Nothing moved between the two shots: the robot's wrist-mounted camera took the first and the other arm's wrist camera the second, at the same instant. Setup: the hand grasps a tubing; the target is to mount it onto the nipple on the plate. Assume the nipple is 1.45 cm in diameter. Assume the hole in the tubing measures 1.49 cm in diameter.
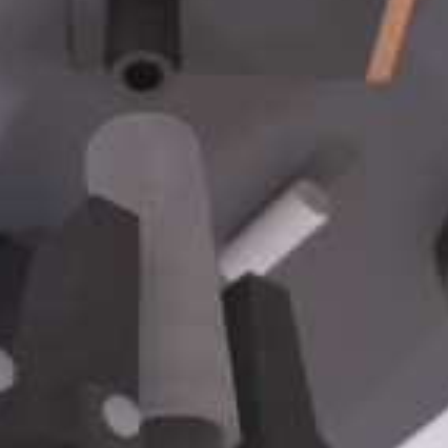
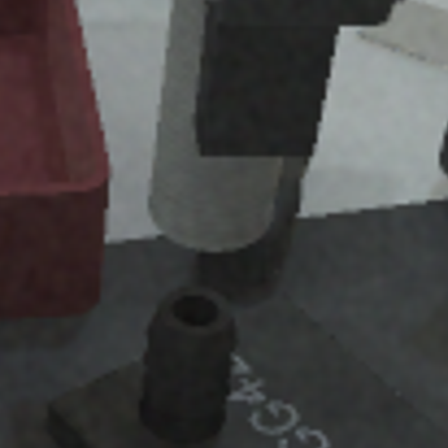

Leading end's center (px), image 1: (143,152)
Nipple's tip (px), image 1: (142,76)
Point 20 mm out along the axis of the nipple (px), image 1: (143,152)
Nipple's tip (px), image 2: (195,310)
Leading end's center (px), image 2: (209,209)
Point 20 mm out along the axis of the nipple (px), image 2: (208,211)
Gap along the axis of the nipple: 20.2 mm
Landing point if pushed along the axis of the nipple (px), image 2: (196,309)
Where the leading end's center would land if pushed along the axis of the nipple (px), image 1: (142,76)

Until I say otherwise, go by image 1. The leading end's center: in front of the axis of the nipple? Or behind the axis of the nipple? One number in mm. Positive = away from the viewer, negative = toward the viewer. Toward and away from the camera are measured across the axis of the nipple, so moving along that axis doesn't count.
-0.1

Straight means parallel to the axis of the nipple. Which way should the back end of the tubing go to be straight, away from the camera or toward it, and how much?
Toward the camera, 2 degrees.

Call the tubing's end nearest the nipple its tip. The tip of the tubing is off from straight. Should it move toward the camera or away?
away
